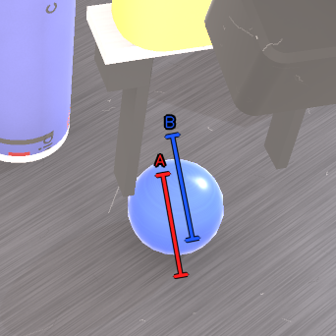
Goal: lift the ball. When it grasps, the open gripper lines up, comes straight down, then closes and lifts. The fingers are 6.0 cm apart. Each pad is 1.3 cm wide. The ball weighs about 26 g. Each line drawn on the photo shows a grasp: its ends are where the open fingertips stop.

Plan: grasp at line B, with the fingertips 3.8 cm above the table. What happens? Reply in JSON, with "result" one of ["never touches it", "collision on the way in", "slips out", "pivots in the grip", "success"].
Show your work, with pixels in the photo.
Open fingertips: (172, 135) and (192, 239)
Way in: clear.
The fingers overlap it by 0.6 cm from their tips.
They meet a corner or a slope.
That's too steep for friction to hold.
Answer: {"result": "slips out"}
